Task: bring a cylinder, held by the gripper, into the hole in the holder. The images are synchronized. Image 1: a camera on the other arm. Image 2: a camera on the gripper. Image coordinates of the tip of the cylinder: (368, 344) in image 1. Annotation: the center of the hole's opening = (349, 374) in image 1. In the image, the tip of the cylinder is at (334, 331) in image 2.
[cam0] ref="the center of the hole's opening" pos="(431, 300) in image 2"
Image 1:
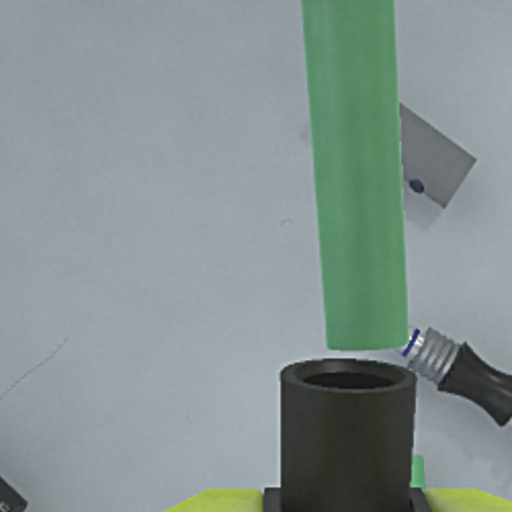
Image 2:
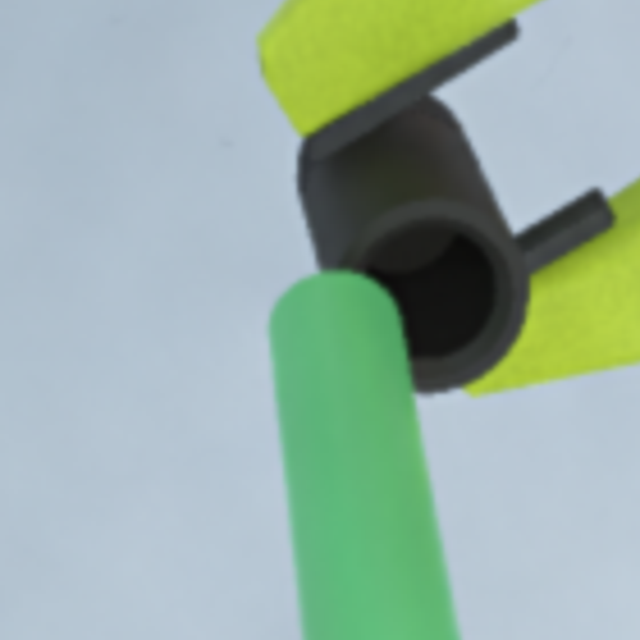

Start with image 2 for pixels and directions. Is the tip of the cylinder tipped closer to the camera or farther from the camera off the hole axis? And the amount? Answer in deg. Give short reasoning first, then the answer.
If it were straight, the cylinder would be seen about 26° from end-on
It's seen about 32° from end-on
Its tail end leans 32 - 26 = 6° farther from the camera, so its tip points closer to the camera
Answer: Closer, 6 degrees
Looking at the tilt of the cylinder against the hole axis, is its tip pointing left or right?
Right
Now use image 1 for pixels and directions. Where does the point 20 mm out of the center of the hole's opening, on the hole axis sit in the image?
(354, 172)
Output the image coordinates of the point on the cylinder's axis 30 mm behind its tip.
(350, 49)
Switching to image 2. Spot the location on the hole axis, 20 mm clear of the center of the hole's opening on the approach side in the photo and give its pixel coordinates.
(480, 433)
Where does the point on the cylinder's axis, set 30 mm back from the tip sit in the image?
(376, 605)
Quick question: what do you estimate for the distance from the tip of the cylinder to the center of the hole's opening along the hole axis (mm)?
1.7 mm
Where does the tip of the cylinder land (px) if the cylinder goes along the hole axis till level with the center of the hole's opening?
(331, 321)
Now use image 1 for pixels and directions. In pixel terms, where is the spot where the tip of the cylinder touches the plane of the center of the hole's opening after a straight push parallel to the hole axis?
(367, 359)
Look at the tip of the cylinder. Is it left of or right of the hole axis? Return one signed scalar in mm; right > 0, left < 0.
2.0
